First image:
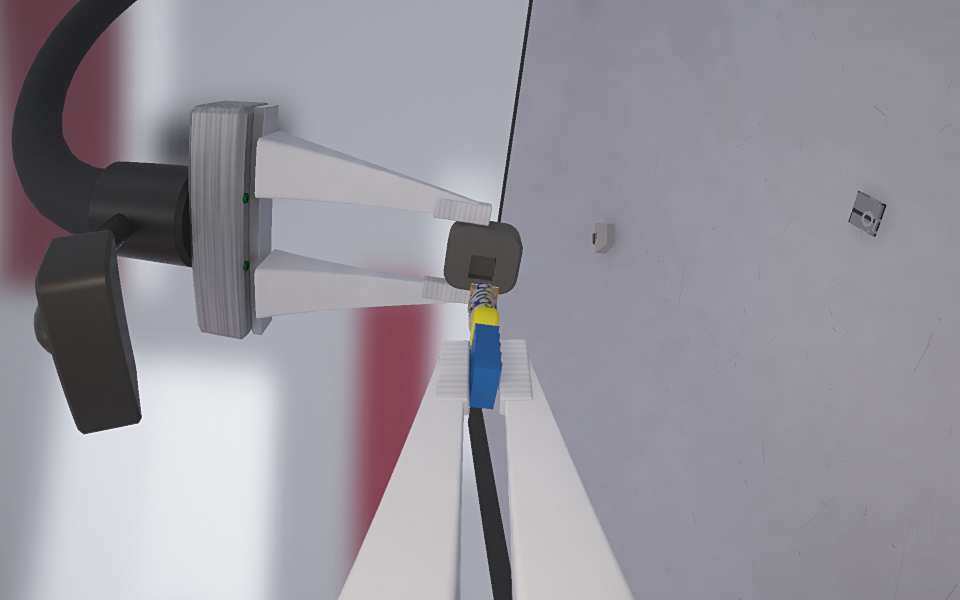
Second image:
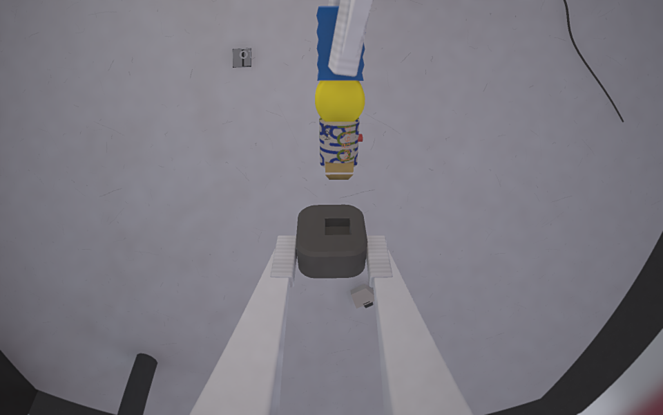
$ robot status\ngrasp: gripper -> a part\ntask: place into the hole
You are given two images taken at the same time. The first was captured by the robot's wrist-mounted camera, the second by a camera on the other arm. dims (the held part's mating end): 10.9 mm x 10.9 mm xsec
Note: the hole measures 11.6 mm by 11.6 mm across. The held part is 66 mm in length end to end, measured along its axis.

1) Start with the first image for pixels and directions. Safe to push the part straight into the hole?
Yes. It's lined up and straight, so slide it straight in.

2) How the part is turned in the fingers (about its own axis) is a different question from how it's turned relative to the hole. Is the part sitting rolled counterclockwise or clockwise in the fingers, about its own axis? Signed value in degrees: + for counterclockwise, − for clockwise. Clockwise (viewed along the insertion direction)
-10
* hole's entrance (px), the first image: (482, 268)
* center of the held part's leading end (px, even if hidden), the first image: (482, 293)
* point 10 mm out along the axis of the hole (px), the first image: (482, 276)
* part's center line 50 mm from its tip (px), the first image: (484, 359)
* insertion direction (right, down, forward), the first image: [0.00, -0.44, 0.90]
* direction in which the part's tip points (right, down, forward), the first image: [0.00, -0.44, 0.90]
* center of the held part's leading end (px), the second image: (338, 174)
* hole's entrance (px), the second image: (337, 225)
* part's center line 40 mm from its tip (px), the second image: (339, 79)
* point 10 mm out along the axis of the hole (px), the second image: (338, 208)
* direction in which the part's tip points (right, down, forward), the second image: [0.00, 0.79, 0.62]
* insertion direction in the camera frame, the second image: [0.00, 0.79, 0.62]
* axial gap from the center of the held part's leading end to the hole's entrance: 27.8 mm
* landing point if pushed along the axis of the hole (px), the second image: (337, 225)
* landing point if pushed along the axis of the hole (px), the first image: (482, 268)
